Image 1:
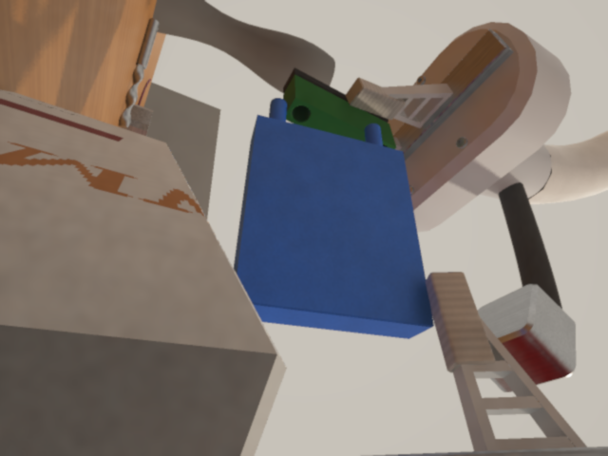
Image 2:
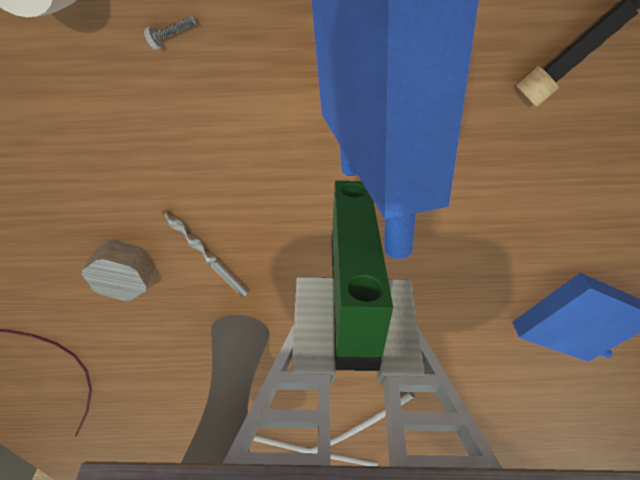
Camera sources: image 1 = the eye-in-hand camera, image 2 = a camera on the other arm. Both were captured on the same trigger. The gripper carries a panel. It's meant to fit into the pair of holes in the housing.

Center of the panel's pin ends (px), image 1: (326, 116)
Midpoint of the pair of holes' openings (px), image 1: (342, 133)
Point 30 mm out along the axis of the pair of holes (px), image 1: (350, 185)
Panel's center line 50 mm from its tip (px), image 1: (329, 225)
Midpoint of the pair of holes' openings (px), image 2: (358, 231)
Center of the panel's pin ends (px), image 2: (371, 205)
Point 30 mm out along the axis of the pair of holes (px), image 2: (372, 109)
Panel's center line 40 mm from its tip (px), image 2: (370, 39)
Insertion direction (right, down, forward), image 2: [-0.03, 0.78, 0.63]
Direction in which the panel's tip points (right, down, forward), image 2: [0.09, 0.77, 0.63]
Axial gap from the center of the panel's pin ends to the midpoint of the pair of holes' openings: 0.8 mm
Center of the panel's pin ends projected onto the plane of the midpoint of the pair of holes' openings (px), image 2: (371, 208)
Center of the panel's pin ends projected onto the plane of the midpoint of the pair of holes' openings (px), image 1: (326, 115)
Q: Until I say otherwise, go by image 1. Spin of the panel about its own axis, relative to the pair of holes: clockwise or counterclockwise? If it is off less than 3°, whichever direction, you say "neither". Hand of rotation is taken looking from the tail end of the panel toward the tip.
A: Counterclockwise
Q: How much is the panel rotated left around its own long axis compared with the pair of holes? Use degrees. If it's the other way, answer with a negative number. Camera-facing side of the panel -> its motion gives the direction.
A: 12.4
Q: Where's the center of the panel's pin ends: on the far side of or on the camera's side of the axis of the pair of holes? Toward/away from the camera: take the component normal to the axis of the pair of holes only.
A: Camera's side
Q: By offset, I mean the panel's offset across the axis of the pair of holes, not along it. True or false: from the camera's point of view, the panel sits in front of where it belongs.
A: True
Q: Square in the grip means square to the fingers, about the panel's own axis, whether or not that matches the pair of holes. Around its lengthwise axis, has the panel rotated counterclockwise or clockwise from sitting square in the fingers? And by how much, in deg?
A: Clockwise, 16.3°
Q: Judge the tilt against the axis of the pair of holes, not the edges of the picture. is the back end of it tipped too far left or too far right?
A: left
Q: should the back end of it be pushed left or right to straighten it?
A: right
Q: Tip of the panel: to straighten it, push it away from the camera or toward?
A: Away
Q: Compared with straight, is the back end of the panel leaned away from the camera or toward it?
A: Away from the camera
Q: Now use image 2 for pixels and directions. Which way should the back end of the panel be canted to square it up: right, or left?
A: It should be canted right.
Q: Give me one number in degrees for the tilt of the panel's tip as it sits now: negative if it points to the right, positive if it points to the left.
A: -6.6°
